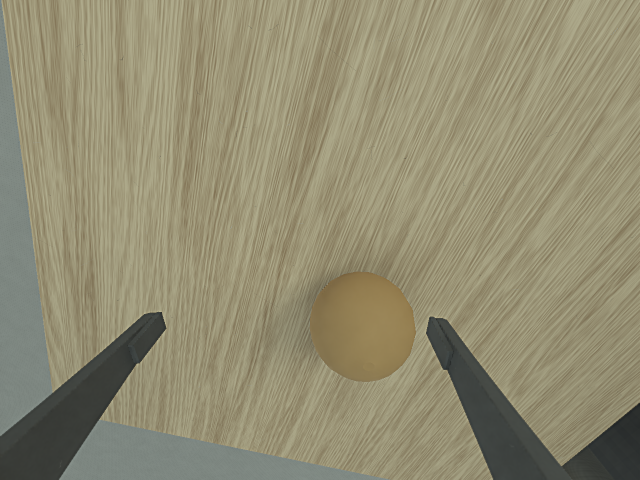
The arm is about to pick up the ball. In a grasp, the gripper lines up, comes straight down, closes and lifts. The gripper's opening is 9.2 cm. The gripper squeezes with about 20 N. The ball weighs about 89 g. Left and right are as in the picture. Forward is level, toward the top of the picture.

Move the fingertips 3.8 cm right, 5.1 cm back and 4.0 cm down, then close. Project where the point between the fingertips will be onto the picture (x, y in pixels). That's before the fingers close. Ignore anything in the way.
[372, 344]

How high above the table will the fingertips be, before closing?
5.4 cm

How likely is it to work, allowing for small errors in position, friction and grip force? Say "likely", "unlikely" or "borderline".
unlikely

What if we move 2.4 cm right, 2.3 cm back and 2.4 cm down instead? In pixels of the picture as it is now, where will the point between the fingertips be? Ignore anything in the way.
[354, 325]

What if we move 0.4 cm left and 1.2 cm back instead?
[286, 347]
